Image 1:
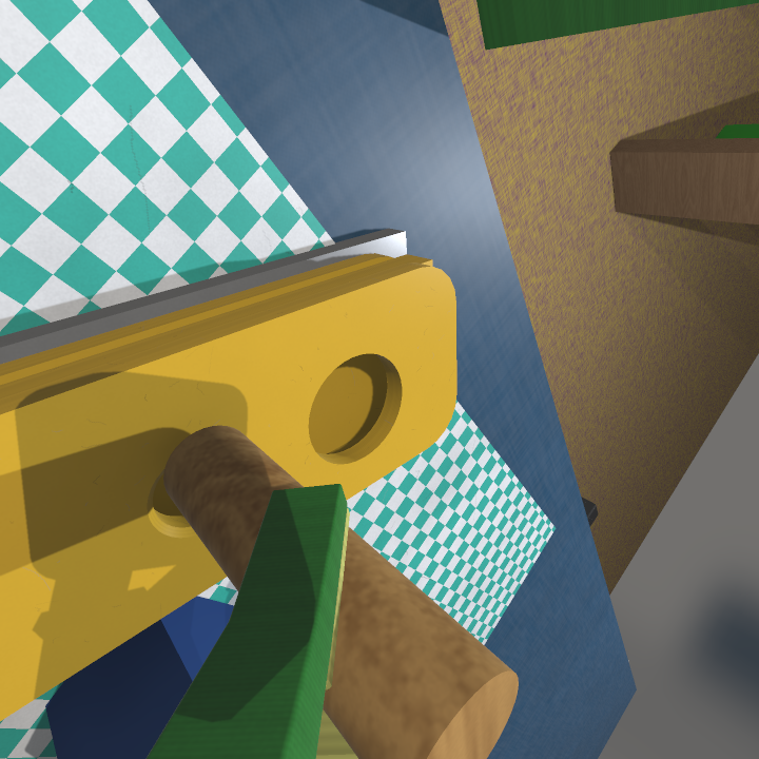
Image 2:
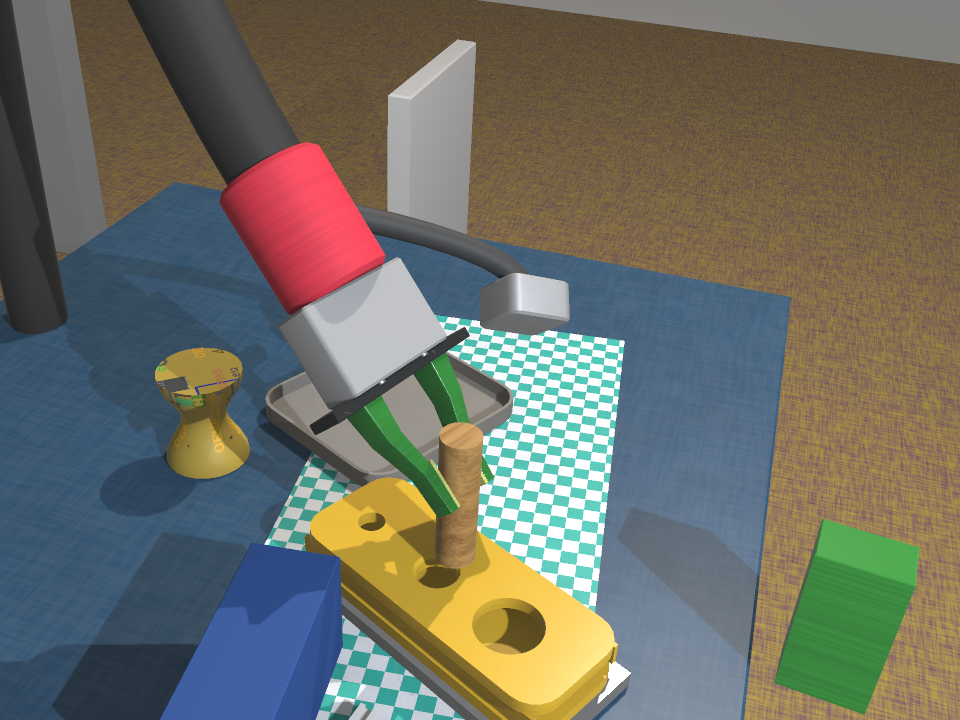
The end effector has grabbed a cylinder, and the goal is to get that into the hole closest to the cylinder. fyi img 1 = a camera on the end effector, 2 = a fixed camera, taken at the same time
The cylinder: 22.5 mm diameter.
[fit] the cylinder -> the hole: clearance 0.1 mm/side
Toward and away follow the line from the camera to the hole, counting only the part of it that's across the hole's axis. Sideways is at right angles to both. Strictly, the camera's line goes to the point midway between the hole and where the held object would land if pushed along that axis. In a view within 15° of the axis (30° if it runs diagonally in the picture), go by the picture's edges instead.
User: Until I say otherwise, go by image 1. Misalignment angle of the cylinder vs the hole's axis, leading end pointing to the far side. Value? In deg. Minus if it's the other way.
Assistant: 0

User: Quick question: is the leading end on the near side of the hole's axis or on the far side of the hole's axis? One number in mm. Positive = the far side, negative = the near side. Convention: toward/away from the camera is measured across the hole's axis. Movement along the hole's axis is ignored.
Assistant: -9.9
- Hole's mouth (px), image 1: x=200, y=493
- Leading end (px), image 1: x=210, y=467
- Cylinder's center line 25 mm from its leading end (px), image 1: x=258, y=519
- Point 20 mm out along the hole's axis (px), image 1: x=233, y=533
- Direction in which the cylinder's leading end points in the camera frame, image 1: [-0.65, -0.33, 0.69]
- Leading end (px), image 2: x=455, y=554
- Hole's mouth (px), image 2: x=436, y=570
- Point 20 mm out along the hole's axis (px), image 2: x=437, y=543
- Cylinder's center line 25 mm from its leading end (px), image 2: x=456, y=520
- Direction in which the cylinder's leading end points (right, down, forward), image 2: [-0.05, 0.84, 0.55]
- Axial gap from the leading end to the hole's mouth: 7.1 mm
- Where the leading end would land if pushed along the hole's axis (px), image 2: x=454, y=563
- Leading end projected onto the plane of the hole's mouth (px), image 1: x=199, y=455
